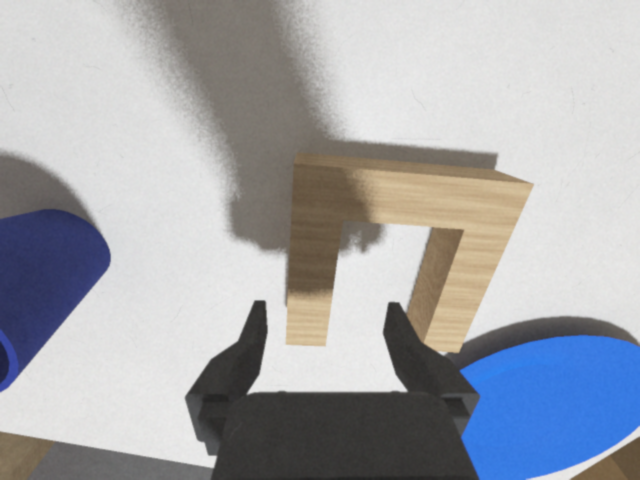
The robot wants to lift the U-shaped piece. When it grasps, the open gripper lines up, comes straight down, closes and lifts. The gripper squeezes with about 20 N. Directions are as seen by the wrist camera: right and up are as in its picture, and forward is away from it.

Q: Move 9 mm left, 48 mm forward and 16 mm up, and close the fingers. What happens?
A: It's held firmly, and lifts cleanly.

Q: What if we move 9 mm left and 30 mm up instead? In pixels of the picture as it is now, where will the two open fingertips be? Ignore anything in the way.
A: [249, 257] and [367, 260]

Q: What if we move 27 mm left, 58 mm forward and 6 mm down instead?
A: [246, 303] and [329, 304]

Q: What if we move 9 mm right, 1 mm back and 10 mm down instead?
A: [284, 337] and [402, 338]
